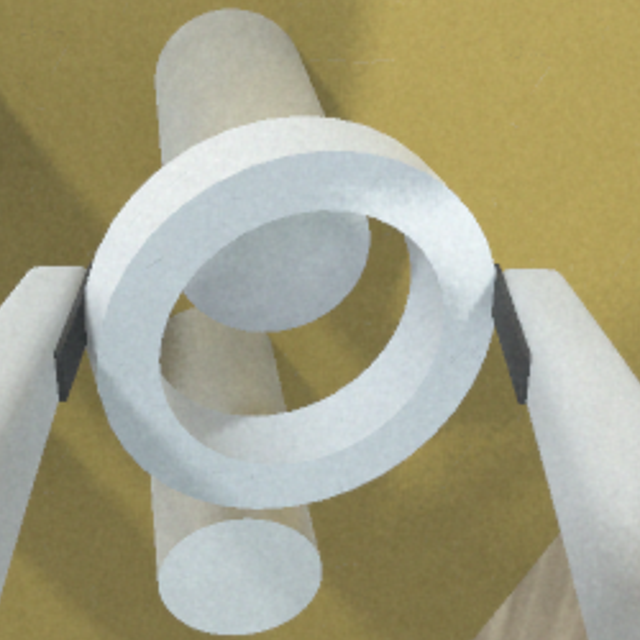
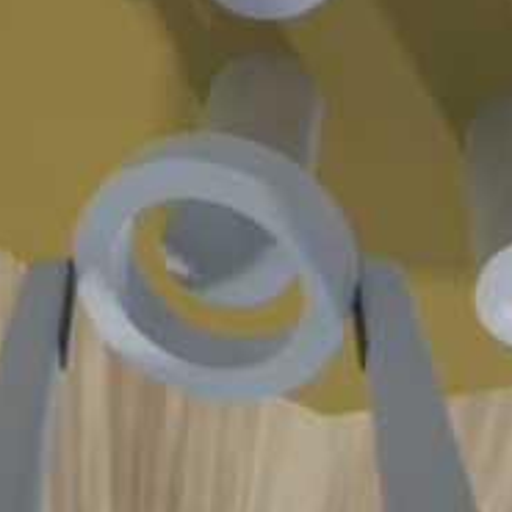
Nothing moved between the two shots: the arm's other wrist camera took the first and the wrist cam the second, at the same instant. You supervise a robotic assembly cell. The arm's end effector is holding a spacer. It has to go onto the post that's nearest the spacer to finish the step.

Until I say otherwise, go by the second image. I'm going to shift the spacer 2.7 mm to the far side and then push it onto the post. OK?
No. Swing the spacer's rear end 9° right, pivoting on its leading end. Then make that move, and slide it straight on.
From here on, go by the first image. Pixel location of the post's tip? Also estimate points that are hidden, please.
[271, 247]
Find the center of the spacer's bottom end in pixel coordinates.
[280, 300]
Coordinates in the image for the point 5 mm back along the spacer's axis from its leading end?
[295, 326]
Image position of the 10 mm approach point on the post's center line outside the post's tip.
[283, 296]
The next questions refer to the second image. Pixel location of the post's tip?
[229, 248]
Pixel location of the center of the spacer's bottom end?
[222, 255]
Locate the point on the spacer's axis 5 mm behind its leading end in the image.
[212, 273]
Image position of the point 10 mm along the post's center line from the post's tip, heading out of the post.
[220, 286]
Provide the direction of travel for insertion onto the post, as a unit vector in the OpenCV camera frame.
[0.15, -0.40, 0.90]
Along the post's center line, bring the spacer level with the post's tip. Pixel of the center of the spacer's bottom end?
[228, 232]
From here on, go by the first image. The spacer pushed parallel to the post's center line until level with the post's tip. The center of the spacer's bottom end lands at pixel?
[272, 270]
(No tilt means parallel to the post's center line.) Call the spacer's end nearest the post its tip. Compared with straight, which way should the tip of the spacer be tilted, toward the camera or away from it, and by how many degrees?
Away from the camera, 2°
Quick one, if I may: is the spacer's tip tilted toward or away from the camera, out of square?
Toward
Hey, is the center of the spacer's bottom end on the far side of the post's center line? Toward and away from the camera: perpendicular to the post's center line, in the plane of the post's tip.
Yes
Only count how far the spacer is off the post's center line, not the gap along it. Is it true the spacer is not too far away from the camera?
No
